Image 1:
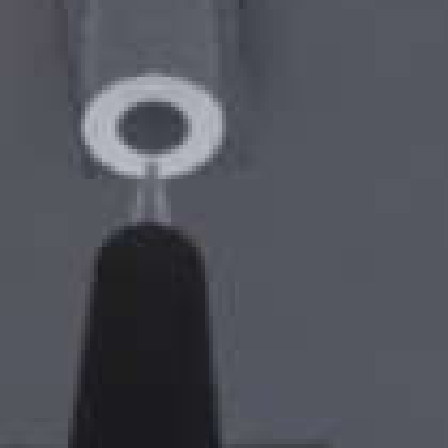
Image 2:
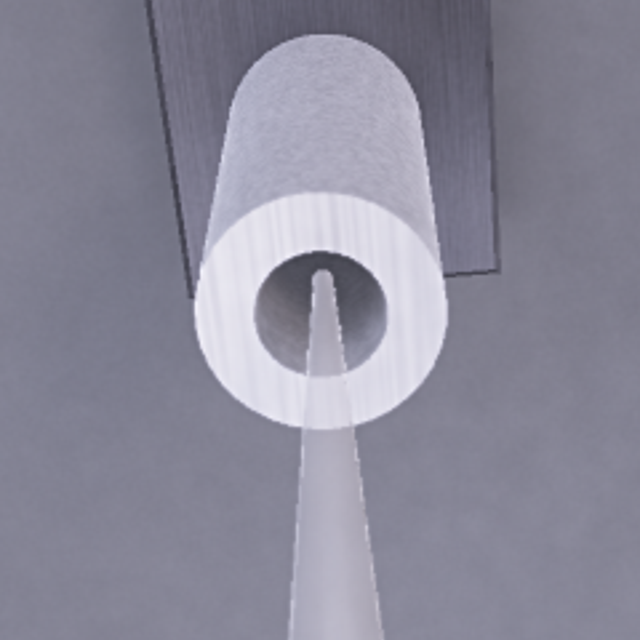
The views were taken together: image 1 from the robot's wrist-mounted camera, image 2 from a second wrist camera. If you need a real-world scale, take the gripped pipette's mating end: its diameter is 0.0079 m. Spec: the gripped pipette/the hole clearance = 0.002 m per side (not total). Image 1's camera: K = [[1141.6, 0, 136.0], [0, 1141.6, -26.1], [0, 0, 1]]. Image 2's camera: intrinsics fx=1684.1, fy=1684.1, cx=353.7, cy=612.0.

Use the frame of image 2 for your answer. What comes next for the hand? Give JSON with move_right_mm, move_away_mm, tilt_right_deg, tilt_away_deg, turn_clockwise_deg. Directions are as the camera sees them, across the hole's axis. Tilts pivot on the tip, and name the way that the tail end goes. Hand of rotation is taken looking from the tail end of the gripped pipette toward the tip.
{"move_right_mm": -0.1, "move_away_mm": 4.9, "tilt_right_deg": -2, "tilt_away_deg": -26, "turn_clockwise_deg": 0}
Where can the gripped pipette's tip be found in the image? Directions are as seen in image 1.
(151, 164)
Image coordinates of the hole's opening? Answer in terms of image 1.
(153, 128)
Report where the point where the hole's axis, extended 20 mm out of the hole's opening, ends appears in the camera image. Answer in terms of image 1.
(156, 223)
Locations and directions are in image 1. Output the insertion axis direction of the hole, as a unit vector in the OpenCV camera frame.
[-0.01, -0.58, 0.82]
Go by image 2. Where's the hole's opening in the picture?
(320, 315)
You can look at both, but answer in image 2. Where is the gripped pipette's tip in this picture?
(323, 276)
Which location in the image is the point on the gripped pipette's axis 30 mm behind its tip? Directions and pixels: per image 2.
(333, 575)
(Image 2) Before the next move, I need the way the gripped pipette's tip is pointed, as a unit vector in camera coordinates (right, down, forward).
[-0.04, -0.86, 0.52]
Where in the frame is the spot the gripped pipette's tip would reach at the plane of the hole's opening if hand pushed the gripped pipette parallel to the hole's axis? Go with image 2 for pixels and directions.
(323, 262)
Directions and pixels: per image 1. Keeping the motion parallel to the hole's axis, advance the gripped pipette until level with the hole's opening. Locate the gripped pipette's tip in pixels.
(151, 150)
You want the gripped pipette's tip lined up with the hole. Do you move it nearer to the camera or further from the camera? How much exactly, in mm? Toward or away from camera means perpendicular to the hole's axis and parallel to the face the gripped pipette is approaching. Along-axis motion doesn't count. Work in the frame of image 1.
nearer, 5 mm
